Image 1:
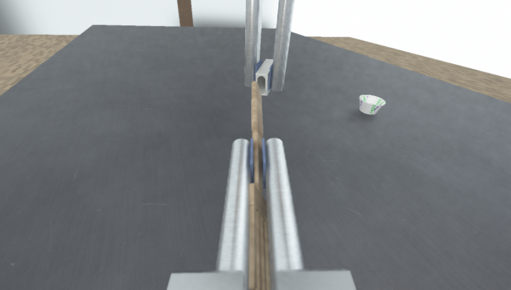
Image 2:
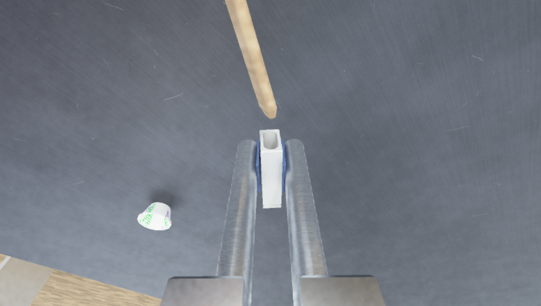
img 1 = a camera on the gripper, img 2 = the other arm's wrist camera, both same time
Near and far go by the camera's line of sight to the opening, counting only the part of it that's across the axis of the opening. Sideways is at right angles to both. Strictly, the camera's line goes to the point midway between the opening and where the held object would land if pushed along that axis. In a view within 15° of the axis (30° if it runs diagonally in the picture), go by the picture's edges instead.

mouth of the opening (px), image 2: x=270, y=139
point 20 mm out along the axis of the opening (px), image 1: x=255, y=95

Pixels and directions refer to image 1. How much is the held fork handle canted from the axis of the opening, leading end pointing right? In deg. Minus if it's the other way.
-17

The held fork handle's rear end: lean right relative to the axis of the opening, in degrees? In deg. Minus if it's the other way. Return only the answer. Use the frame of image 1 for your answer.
17
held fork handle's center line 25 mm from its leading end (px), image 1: x=256, y=105
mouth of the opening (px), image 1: x=261, y=85
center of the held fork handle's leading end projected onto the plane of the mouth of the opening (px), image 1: x=261, y=77
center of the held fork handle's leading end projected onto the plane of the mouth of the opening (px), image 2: x=270, y=147
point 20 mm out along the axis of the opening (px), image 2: x=269, y=100
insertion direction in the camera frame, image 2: [0.01, 0.79, 0.61]
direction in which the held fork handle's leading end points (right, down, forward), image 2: [0.28, 0.83, 0.48]

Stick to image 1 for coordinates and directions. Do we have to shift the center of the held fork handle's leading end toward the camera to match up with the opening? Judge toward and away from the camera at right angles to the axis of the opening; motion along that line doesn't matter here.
no

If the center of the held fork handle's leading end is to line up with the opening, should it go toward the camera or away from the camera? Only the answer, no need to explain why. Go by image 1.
away
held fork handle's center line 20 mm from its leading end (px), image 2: x=255, y=65
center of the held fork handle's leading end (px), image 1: x=256, y=85
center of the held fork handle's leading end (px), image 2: x=270, y=115

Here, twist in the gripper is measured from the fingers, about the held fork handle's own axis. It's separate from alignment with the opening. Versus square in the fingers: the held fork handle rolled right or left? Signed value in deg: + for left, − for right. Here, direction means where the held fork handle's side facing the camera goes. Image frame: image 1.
19

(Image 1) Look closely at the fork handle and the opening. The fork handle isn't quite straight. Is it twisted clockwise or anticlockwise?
anticlockwise
